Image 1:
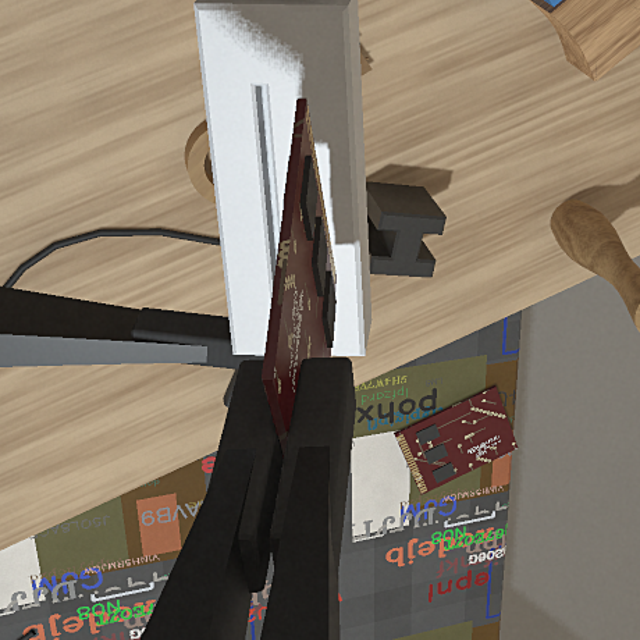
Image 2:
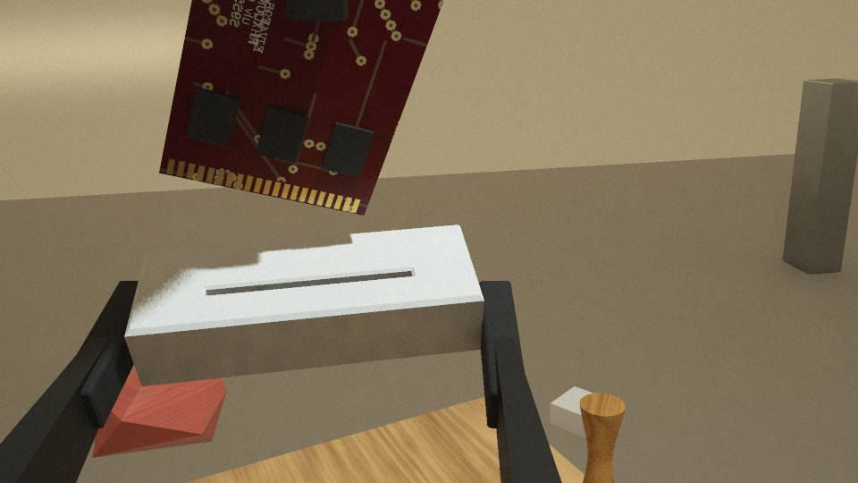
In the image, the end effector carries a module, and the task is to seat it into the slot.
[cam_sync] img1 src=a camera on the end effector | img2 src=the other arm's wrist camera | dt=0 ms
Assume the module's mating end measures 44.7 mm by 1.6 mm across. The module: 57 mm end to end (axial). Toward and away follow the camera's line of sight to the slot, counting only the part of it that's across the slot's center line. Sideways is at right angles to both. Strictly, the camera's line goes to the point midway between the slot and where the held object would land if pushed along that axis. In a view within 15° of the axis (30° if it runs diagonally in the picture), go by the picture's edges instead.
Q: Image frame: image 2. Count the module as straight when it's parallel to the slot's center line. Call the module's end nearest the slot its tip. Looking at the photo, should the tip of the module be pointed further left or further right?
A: It should be pointed further right.
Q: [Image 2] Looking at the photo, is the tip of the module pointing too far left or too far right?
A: It's pointing too far left.
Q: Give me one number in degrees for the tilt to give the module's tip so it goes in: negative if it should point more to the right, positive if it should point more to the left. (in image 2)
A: -21°
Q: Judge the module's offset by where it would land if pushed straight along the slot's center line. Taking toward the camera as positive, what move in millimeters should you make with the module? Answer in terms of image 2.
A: 12.7 mm
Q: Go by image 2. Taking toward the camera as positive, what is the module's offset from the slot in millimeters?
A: -12.7 mm
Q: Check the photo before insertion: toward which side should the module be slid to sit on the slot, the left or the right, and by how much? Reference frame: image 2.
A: The right, 6.8 mm
